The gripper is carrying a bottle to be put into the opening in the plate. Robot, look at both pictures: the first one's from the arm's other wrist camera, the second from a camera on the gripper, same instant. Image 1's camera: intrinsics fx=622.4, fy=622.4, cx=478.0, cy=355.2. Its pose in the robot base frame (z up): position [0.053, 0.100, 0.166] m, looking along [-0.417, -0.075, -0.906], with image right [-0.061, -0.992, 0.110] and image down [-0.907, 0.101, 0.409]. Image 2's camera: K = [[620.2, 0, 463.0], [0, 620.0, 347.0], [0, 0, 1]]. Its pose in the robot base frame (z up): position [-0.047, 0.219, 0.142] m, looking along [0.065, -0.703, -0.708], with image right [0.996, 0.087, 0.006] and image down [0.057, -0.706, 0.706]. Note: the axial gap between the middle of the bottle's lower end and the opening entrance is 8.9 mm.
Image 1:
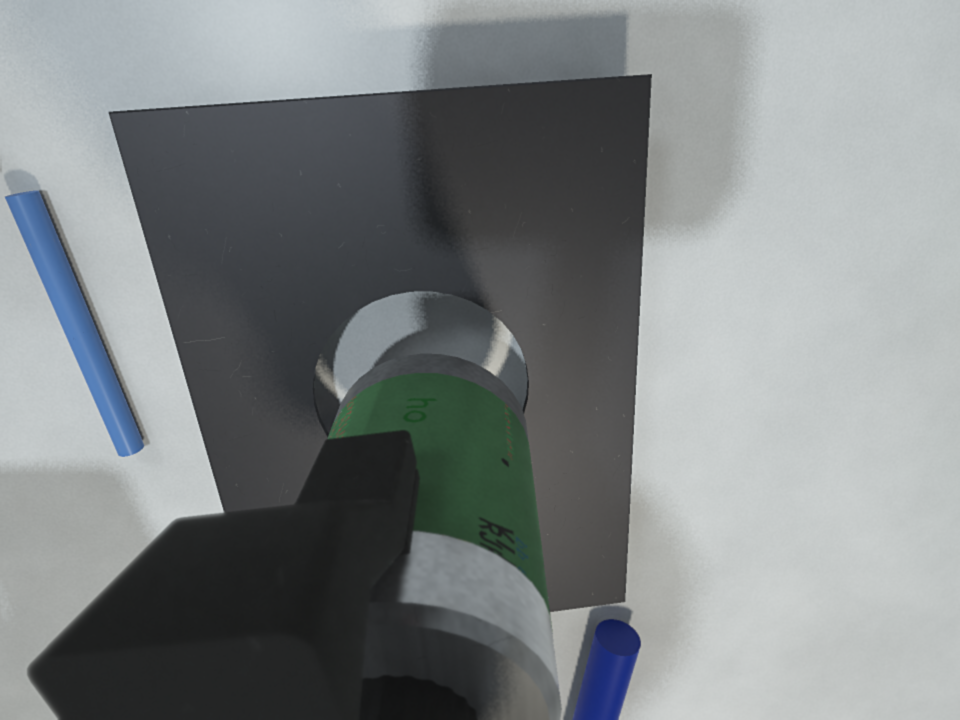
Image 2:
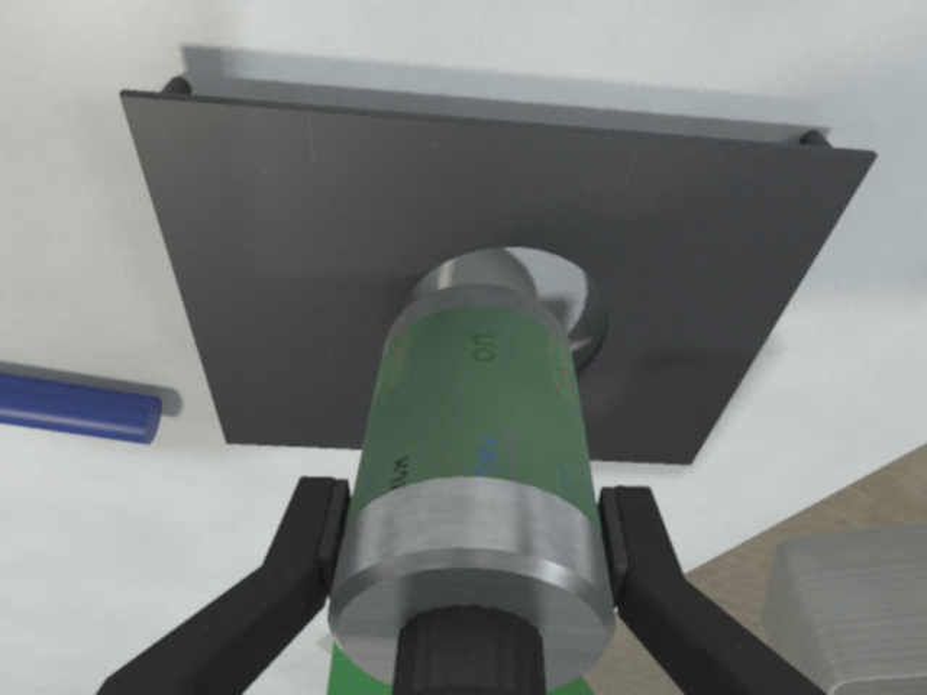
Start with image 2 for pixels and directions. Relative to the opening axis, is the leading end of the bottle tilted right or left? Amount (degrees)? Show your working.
Leading end at [477, 357]
50 mm back along its center line: [473, 512]
If it were straight, that would be at [482, 528]
The difference has a component of 7.5 px left
At about 4.84 px/mm, that's 7.5 / 4.84 = 1.5 mm
Its rear end leans asin(1.5 / 50) = 2° that way, so its leading end points right
Final answer: right, 2 deg
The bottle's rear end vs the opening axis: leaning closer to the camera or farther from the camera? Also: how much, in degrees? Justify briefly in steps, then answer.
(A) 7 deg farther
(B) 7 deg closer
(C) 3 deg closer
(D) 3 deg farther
Leading end at [477, 357]
50 mm back along its center line: [473, 512]
If it were straight, that would be at [482, 528]
The difference has a component of 14.7 px closer to the camera
At about 2.48 px/mm, that's 14.7 / 2.48 = 5.9 mm
Its rear end leans asin(5.9 / 50) = 7° that way, so its leading end points farther from the camera
Final answer: B
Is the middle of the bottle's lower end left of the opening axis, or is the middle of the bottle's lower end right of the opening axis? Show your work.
Leading end at [477, 357], opening at [503, 332]
Gap along the axis ≈ 8.9 mm
Pushed straight in, it lands at [476, 334]
Its miss has a component of 27.1 px left
Scale that way ≈ 3.62 px/mm
Offset = 27.1 / 3.62 = 7.5 mm
Final answer: left
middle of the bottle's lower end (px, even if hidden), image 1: [432, 434]
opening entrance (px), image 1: [423, 393]
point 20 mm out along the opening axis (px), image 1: [425, 432]
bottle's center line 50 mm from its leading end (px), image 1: [414, 587]
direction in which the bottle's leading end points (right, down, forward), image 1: [0.00, -0.46, 0.89]
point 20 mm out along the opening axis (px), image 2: [507, 387]
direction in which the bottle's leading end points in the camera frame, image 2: [0.03, -0.62, 0.79]
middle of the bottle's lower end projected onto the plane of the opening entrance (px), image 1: [430, 417]
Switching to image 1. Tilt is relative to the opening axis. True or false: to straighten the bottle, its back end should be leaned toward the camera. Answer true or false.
true
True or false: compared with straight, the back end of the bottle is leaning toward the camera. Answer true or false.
false
